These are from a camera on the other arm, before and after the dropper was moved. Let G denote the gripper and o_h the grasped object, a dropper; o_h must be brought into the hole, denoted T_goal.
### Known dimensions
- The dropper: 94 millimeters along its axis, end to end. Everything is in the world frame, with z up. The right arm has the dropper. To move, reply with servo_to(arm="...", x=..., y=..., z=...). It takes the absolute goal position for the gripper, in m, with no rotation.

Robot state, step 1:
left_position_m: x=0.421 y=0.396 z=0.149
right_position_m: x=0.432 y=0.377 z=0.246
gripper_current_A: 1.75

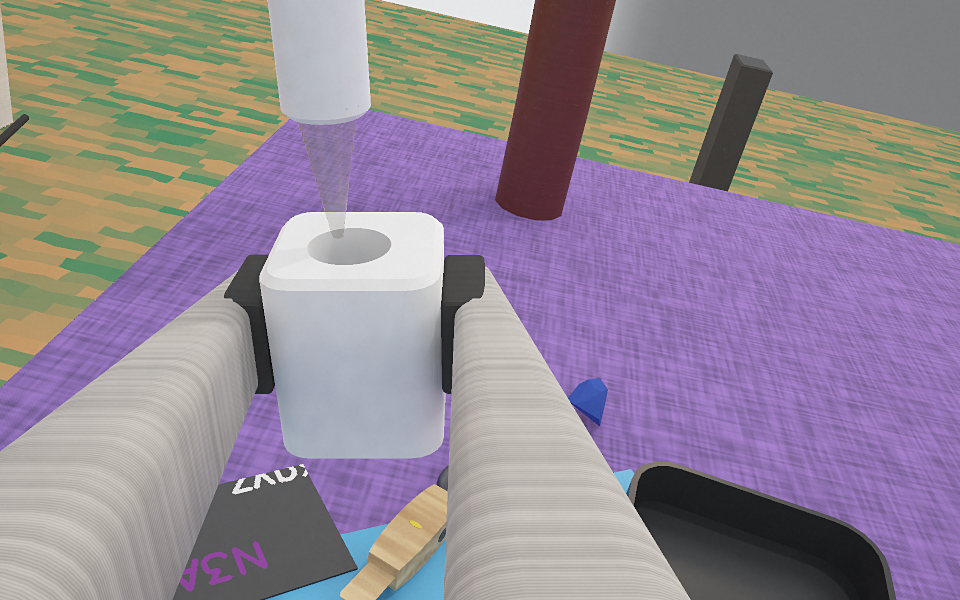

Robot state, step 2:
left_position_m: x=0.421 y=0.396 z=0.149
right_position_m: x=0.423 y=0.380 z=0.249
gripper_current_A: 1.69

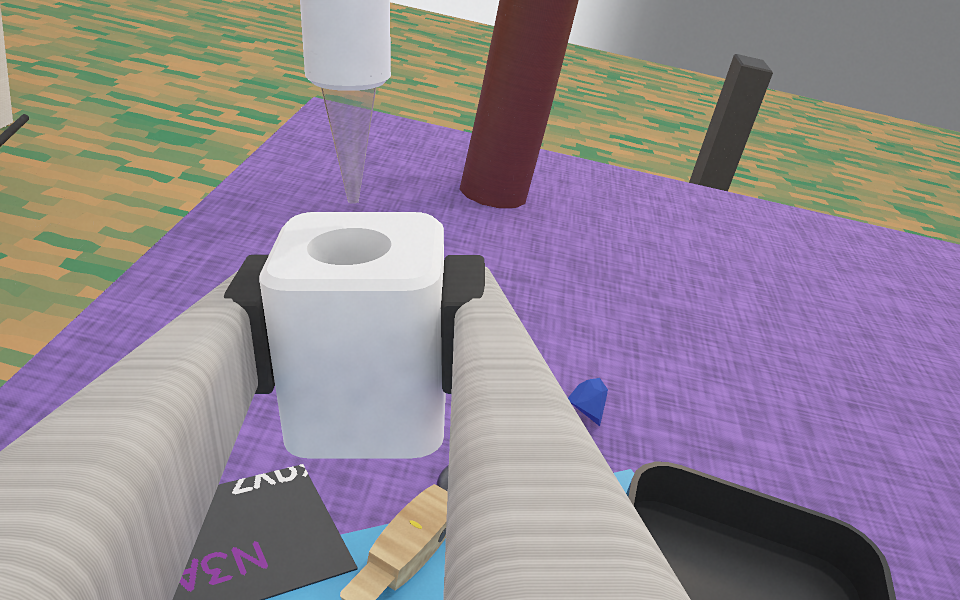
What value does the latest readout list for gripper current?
1.69 A
